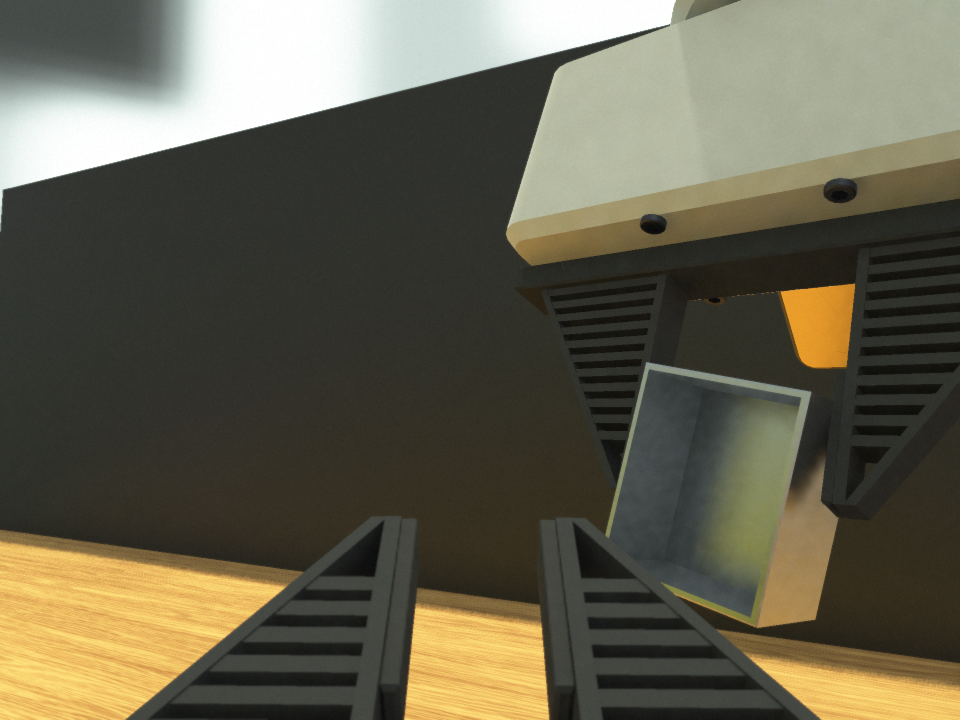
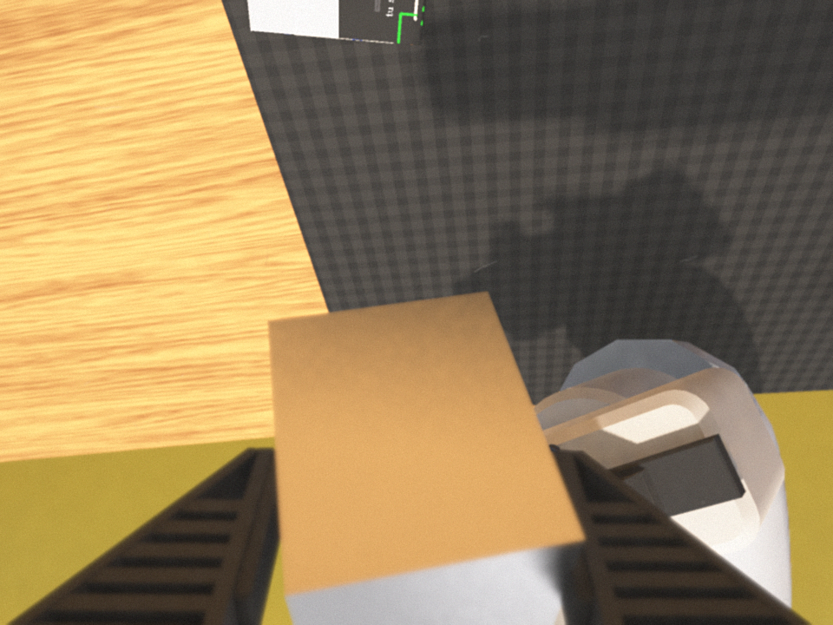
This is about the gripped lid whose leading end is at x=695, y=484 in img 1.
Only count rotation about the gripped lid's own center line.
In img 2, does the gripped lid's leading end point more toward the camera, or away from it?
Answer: away

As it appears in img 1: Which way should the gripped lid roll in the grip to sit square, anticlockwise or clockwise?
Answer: anticlockwise

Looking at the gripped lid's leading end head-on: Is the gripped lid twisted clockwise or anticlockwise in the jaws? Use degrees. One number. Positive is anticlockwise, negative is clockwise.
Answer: -11

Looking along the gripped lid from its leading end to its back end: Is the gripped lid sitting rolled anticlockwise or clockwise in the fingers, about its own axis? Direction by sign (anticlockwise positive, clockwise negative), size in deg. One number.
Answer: -11
